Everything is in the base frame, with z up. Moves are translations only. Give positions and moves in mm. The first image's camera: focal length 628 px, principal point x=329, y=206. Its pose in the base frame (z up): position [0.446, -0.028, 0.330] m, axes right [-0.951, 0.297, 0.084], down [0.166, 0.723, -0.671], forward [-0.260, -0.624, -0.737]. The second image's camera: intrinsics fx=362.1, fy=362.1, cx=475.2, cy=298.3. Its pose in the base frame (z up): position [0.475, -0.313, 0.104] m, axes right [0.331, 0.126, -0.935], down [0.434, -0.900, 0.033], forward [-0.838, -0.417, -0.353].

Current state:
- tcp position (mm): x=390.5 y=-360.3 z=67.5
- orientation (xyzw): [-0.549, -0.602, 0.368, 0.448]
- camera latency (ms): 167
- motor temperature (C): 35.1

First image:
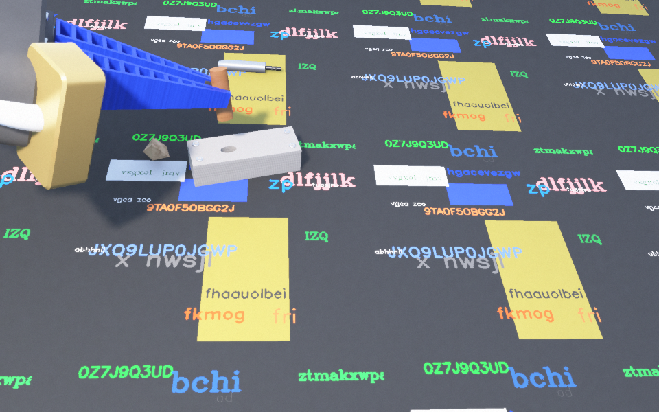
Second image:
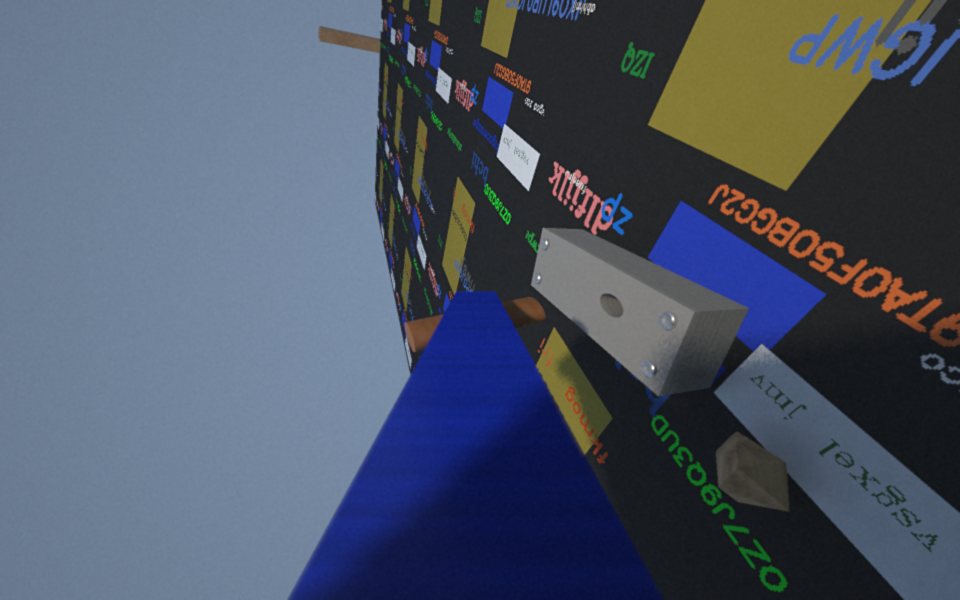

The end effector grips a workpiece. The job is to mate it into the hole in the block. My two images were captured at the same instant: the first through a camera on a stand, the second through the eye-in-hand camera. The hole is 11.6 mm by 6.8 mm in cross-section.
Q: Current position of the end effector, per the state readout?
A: x=390.5 y=-360.3 z=67.5
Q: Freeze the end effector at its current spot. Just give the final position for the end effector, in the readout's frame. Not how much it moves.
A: x=390.5 y=-360.3 z=67.5
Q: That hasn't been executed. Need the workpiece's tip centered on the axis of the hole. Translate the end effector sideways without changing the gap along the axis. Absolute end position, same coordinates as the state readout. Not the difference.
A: x=389.2 y=-360.9 z=67.5
